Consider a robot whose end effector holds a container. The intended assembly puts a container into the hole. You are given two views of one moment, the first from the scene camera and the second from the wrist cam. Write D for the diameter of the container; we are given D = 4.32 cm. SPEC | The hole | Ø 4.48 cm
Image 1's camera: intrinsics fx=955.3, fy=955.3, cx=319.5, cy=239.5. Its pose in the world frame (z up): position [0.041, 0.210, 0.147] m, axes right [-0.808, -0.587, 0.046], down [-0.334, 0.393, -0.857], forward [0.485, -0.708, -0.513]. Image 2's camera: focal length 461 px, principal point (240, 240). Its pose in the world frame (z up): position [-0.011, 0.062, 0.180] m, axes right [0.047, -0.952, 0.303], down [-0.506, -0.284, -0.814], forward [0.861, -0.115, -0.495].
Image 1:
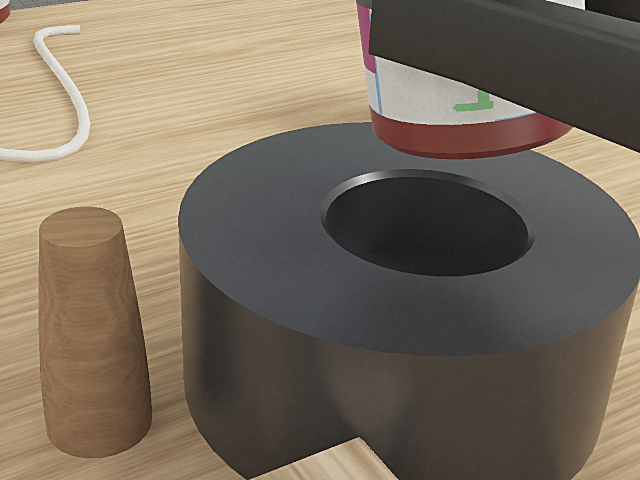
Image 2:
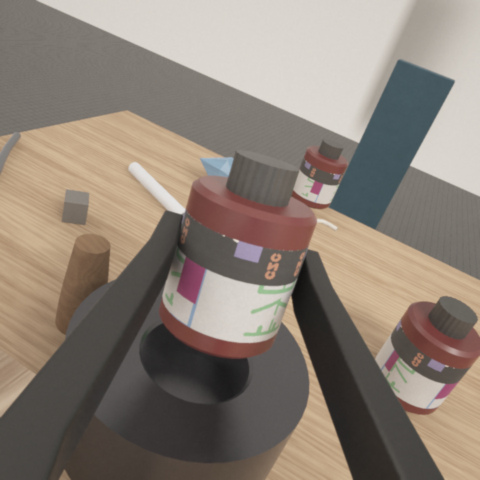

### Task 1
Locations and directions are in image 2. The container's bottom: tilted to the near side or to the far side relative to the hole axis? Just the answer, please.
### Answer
Near side
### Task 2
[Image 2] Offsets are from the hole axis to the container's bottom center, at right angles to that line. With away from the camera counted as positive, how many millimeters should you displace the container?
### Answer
8.1 mm
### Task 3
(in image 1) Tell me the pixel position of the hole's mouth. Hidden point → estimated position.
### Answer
(427, 217)
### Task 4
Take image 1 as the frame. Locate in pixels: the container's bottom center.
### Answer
(478, 124)
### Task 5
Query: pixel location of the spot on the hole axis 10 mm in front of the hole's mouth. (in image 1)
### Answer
(431, 177)
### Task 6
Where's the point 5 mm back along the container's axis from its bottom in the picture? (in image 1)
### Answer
(476, 100)
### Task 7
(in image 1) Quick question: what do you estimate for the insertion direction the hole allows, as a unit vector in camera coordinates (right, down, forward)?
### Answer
[-0.05, 0.86, 0.51]
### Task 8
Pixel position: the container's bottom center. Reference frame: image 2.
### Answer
(216, 325)
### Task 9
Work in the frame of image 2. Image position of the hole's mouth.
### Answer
(198, 354)
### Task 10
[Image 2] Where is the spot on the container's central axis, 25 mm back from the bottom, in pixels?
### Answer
(235, 264)
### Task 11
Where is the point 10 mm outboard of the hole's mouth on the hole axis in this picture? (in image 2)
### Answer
(204, 337)
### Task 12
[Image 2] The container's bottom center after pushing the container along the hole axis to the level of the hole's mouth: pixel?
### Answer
(198, 371)
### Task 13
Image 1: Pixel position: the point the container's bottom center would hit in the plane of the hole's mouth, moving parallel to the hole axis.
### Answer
(463, 227)
